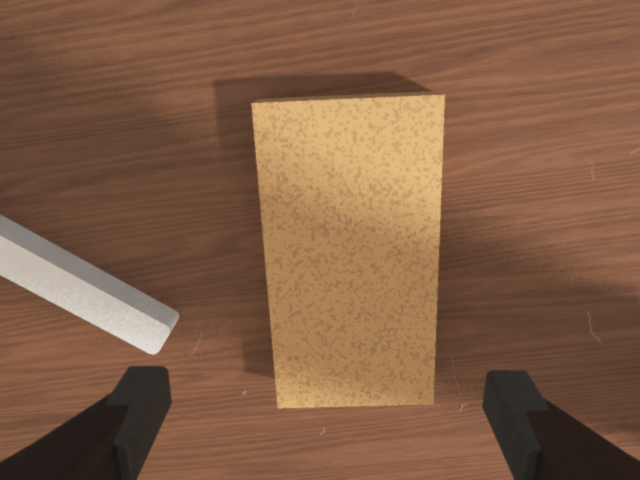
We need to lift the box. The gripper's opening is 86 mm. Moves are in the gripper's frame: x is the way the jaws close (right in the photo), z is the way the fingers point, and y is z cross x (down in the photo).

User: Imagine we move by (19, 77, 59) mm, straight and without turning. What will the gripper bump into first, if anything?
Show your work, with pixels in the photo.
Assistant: Path of the gripper's tip: (326, 387) to (368, 456)
Height above the table: 113 mm to 54 mm
Nothing is in the way.
Answer: Nothing
